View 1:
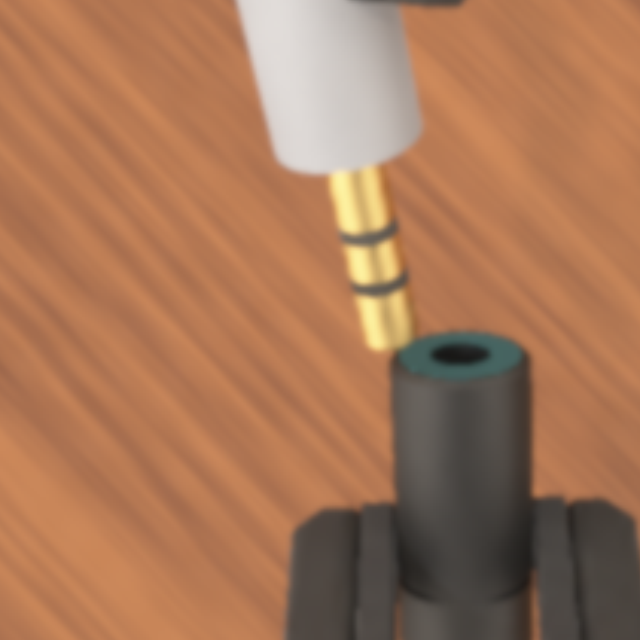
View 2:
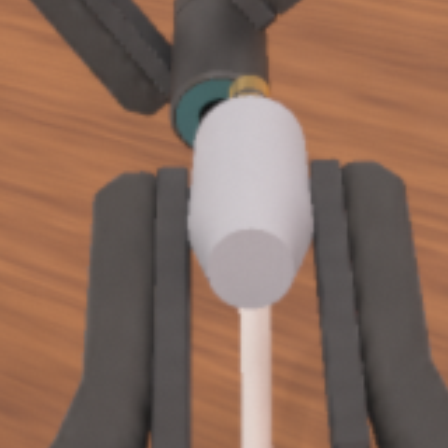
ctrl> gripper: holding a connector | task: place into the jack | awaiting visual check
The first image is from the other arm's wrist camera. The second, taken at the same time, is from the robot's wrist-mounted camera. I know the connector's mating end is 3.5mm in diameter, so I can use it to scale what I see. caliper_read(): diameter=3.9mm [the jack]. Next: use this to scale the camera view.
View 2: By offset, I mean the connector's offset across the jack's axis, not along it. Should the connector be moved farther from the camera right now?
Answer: Yes

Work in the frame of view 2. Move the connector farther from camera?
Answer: Yes

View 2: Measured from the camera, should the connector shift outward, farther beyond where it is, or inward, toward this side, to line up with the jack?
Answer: Outward

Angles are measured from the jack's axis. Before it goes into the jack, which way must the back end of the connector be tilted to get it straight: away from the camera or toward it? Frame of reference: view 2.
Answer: The back end must be tilted 14° away from the camera.

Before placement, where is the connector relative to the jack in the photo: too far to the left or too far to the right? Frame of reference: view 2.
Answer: It's too far to the right.
